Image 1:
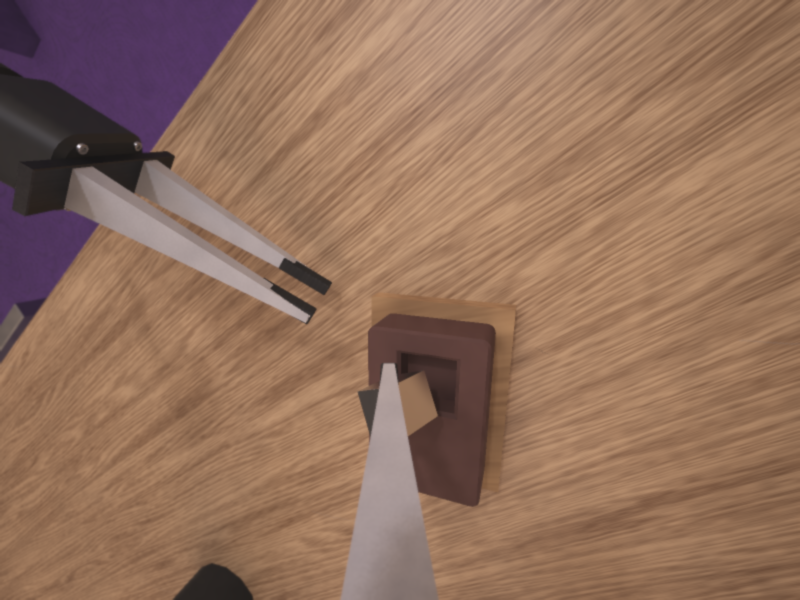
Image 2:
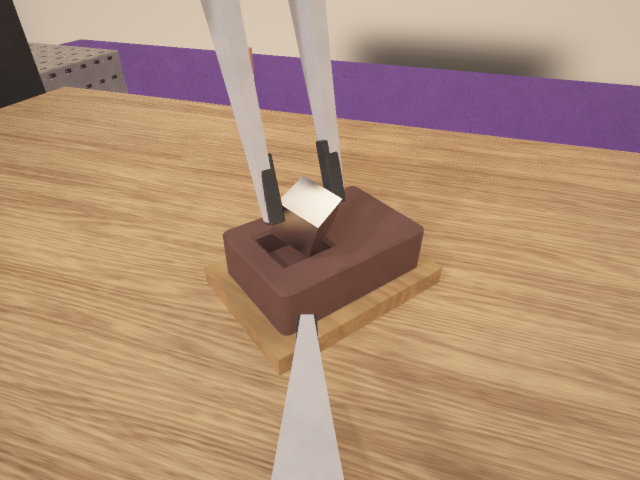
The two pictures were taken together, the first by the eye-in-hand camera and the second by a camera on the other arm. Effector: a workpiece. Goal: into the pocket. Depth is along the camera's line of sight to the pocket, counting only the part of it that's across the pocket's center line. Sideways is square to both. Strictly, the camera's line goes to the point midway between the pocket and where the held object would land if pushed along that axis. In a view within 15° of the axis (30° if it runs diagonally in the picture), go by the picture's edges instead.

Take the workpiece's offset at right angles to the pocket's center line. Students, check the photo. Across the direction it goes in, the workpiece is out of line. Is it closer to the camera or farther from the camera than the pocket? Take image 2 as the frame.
Closer
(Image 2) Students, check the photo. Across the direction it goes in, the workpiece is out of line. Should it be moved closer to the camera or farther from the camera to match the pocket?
Farther
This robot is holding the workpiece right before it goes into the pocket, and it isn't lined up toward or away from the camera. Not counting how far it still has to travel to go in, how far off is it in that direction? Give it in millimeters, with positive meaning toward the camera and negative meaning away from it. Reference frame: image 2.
+2.4 mm
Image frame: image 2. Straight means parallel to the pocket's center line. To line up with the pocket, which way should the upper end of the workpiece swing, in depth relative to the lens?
Away from the lens
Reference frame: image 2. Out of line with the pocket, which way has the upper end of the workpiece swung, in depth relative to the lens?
Toward the lens
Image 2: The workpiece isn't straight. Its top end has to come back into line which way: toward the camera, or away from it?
away
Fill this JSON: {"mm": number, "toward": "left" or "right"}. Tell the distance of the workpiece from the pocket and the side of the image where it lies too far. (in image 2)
{"mm": 4.6, "toward": "right"}
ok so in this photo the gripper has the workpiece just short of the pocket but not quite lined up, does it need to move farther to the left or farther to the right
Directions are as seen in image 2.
farther to the left
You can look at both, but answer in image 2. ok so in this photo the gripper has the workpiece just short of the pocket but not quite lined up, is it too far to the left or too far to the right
too far to the right
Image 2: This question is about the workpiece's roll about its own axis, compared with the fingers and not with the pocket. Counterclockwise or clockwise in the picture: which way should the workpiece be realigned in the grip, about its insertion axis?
clockwise
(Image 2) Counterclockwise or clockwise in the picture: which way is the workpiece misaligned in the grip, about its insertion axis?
counterclockwise
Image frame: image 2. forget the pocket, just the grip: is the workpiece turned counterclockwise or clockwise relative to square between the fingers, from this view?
counterclockwise
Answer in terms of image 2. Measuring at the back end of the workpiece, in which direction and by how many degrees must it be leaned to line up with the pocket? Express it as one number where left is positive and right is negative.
+10°
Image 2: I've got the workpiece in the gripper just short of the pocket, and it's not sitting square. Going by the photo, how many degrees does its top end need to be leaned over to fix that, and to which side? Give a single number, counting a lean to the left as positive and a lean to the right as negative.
10°
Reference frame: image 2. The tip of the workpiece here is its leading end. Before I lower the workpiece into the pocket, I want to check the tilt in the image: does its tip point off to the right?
No
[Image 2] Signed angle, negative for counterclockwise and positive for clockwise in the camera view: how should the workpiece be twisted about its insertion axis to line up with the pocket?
24°
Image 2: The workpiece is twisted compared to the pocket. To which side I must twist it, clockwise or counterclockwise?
Clockwise
